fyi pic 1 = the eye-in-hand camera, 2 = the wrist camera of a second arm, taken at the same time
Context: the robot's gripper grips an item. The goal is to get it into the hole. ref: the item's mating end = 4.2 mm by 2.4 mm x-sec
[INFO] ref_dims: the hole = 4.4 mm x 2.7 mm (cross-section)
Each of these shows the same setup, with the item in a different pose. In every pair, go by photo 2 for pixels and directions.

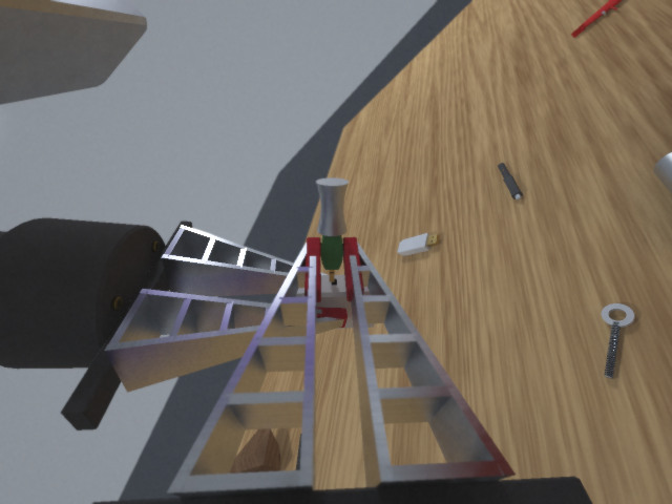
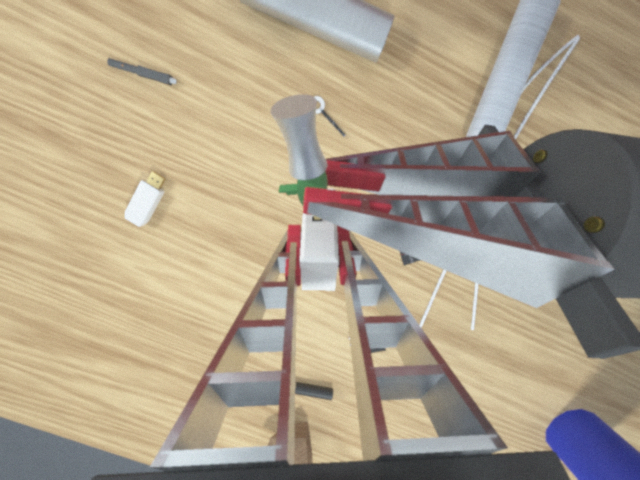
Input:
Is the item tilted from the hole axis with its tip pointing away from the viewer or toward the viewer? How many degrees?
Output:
0°

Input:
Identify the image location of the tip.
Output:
(320, 217)

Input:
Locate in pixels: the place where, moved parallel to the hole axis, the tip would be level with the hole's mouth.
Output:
(319, 221)

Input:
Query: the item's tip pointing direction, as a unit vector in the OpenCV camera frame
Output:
[0.16, 0.60, 0.79]

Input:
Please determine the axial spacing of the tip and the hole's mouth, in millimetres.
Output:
2.4

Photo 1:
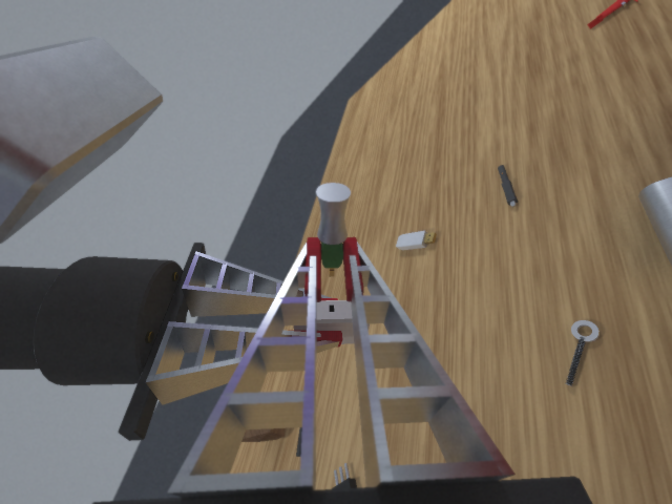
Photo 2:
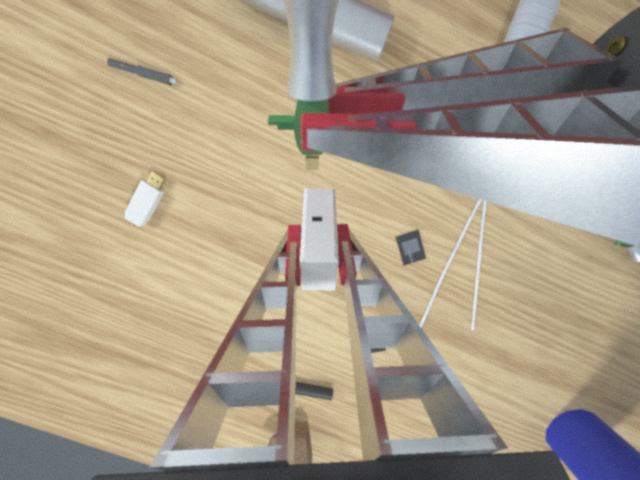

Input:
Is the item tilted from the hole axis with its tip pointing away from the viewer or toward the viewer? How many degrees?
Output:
0°

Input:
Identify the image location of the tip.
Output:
(312, 167)

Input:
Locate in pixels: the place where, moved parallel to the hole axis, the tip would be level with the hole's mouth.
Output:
(312, 219)

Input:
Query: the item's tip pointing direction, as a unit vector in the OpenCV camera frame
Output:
[-0.02, 0.60, 0.80]

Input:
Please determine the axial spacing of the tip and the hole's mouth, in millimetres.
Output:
25.8

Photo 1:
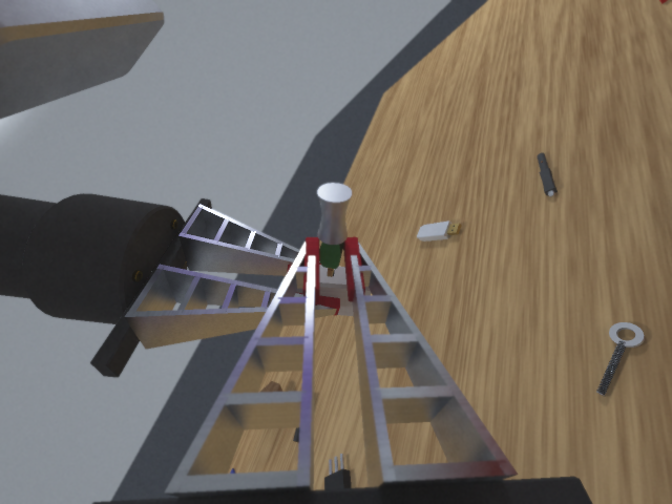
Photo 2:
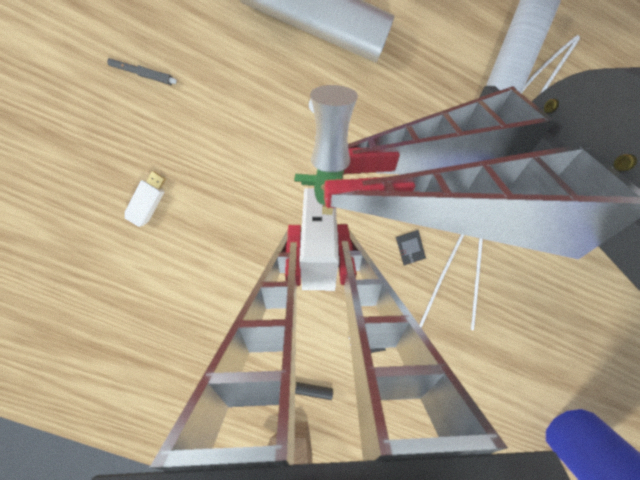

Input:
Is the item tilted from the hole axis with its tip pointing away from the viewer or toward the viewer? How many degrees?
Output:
1° toward

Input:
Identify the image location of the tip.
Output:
(327, 212)

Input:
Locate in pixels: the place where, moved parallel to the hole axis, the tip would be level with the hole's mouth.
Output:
(327, 219)

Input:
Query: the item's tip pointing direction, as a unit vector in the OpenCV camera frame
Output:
[-0.02, 0.62, 0.79]

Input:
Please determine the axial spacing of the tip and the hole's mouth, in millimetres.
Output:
4.0
